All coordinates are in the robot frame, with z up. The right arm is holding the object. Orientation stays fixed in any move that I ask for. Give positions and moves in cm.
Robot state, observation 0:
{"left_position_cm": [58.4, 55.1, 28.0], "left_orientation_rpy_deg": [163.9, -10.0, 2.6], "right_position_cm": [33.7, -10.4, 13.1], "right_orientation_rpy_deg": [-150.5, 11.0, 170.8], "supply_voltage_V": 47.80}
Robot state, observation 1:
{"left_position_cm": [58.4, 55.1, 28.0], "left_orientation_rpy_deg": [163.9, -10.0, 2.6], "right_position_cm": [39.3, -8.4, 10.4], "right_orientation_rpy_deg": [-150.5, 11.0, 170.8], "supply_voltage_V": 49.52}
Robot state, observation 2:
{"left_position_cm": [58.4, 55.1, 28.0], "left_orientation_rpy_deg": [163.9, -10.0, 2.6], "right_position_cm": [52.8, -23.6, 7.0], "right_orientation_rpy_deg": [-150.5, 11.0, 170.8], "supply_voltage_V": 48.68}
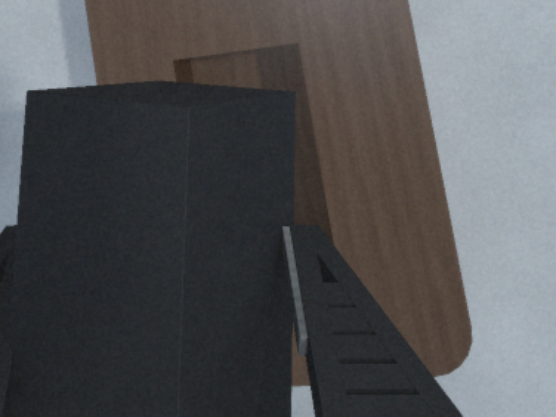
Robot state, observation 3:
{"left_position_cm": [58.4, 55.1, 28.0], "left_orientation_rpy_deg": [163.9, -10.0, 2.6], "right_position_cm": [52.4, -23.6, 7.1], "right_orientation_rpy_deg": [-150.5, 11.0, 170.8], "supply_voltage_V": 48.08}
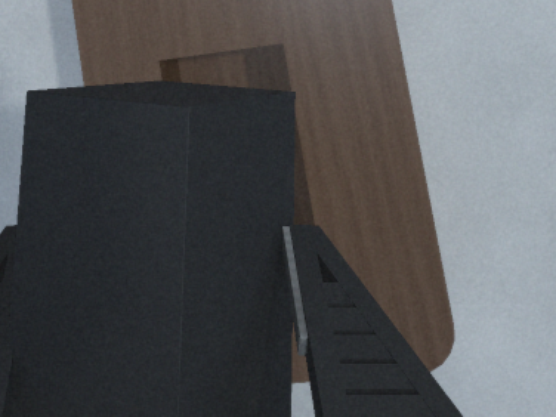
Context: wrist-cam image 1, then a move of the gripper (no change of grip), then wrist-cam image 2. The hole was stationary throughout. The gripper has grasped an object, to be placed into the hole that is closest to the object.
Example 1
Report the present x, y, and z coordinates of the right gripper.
[52.4, -23.6, 7.1]
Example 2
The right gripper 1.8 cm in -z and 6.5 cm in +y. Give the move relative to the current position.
[0.0, 6.5, -1.8]
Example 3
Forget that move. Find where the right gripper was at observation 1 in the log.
[39.3, -8.4, 10.4]
